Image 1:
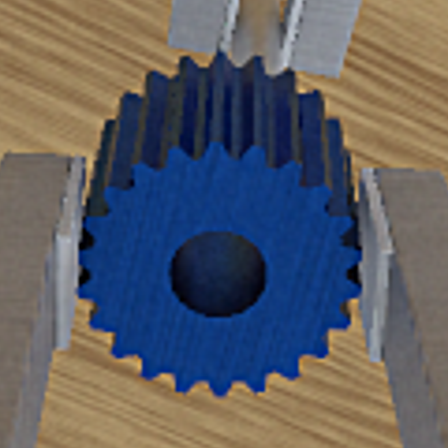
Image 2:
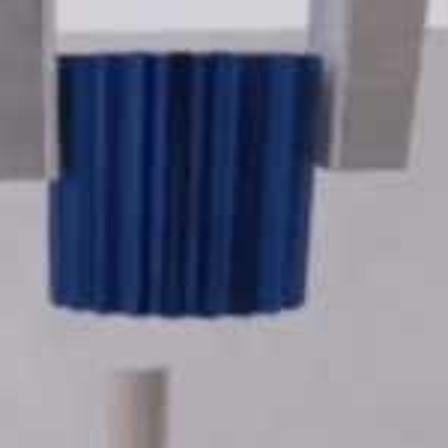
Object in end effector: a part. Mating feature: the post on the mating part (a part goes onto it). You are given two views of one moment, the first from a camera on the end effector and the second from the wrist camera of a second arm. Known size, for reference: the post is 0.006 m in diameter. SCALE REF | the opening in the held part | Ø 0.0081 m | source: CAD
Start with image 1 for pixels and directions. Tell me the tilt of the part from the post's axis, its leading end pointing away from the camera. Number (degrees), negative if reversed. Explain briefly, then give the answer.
If it were straight, the part would be seen about 22° from end-on
It's seen about 24° from end-on
Its back end leans 24 - 22 = 2° away from the camera, so its leading end points towards the camera
Answer: -2
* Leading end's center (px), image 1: [222, 171]
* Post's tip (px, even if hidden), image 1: [258, 151]
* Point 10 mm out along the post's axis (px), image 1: [259, 191]
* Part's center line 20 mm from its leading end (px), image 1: [218, 272]
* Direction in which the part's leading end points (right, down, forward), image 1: [0.04, -0.47, 0.88]
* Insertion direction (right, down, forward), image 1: [0.04, -0.43, 0.90]
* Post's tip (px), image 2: [139, 362]
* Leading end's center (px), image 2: [176, 301]
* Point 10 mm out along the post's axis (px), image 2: [142, 251]
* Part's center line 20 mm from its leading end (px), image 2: [184, 61]
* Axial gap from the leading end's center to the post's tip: 5.5 mm
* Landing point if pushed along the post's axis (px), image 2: [174, 361]
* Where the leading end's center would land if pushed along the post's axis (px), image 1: [223, 150]
